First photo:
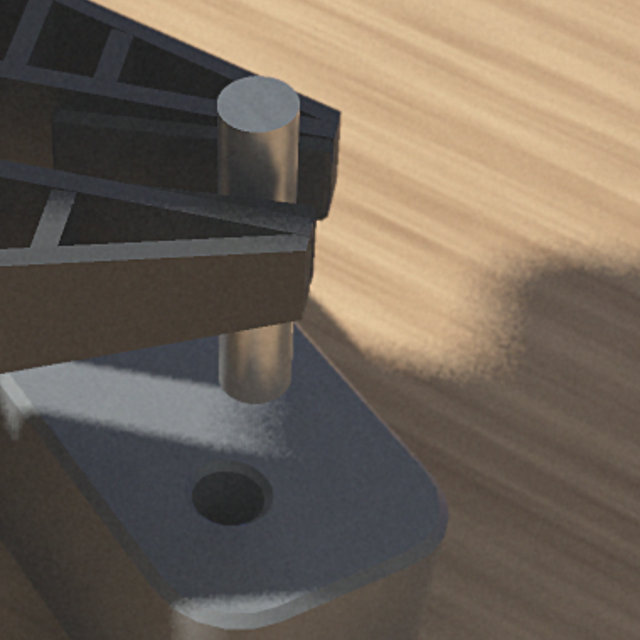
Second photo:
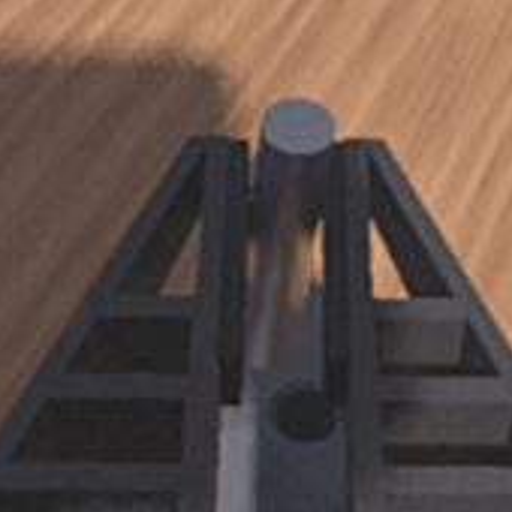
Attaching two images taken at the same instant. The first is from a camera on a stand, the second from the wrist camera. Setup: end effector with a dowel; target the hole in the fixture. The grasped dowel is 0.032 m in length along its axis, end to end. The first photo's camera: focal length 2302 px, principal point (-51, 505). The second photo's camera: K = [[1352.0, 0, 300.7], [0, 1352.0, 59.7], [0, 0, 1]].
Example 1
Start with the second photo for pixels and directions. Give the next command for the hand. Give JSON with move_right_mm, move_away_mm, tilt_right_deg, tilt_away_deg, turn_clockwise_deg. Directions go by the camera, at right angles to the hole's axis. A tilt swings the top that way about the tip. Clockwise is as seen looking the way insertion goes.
{"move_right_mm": 4.2, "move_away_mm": -0.4, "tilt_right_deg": -5, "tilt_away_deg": 5, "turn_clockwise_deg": 0}
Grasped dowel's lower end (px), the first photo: (254, 376)
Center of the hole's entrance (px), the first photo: (228, 492)
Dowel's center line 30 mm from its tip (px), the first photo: (258, 123)
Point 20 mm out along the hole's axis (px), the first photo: (252, 334)
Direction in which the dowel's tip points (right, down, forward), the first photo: [0.10, 0.61, 0.79]
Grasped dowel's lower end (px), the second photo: (265, 341)
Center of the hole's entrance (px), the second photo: (305, 411)
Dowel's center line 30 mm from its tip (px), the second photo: (295, 141)
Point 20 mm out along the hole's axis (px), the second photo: (310, 285)
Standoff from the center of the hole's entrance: 10.9 mm
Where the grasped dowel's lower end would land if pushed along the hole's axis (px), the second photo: (265, 407)
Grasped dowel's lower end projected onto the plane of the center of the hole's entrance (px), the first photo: (242, 460)
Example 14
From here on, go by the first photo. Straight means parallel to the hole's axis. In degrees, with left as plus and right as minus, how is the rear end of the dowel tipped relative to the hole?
+5.2°
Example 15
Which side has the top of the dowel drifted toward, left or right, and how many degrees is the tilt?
Left, 5.2°
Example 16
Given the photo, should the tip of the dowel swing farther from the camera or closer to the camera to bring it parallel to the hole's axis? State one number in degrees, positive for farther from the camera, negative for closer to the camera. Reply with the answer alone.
-4.6
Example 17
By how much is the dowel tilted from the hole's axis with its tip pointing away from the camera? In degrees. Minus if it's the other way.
4.6
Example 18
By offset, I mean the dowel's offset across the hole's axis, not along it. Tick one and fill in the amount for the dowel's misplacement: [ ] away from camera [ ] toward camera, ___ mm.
Away from camera, 4.2 mm
